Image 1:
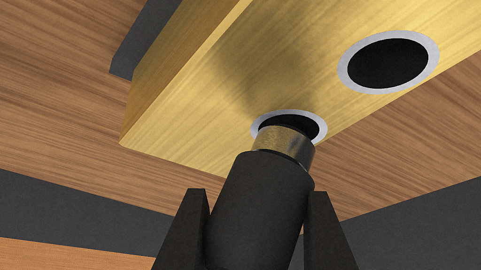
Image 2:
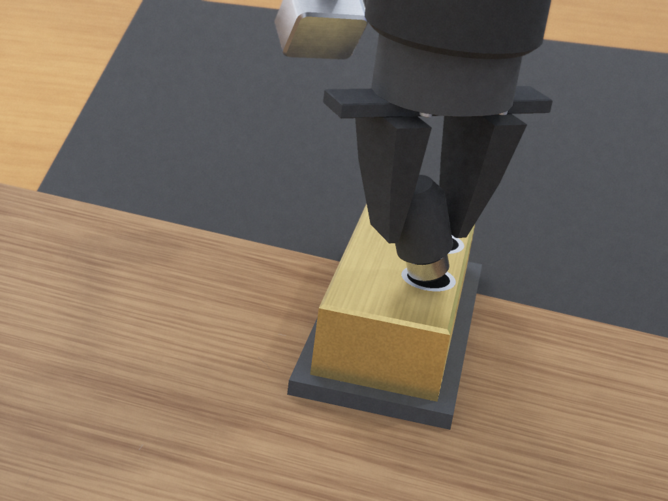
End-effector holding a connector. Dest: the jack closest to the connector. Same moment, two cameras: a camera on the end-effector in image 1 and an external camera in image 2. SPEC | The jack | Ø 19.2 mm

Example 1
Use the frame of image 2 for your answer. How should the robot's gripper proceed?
Swing the connector's back end 16.3 degrees right and 10.2 degrees away from the camera, pivoting on its tip. Then push it straight in.
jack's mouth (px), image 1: [288, 130]
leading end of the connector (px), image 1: [288, 136]
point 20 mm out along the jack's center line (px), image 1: [289, 189]
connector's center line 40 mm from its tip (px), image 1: [242, 256]
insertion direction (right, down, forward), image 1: [0.04, -0.86, 0.51]
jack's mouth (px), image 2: [428, 278]
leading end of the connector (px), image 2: [429, 273]
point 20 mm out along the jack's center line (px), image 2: [435, 237]
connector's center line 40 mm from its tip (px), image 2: [415, 196]
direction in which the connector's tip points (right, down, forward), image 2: [0.19, 0.82, 0.54]
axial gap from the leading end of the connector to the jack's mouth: 2.3 mm
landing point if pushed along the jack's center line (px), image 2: [428, 277]
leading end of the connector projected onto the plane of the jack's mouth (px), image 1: [288, 130]
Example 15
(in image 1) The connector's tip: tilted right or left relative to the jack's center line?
right
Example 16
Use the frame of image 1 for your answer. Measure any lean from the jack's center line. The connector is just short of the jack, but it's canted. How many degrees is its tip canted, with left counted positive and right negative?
-19.0°
